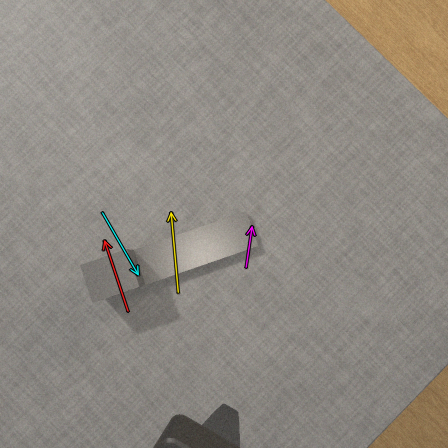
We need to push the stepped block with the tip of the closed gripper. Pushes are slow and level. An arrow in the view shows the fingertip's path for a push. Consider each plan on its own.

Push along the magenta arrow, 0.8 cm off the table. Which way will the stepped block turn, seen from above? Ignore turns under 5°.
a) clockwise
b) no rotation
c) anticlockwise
c

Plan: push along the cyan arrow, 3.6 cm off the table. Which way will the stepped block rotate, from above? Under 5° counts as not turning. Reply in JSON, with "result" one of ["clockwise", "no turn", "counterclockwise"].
{"result": "counterclockwise"}
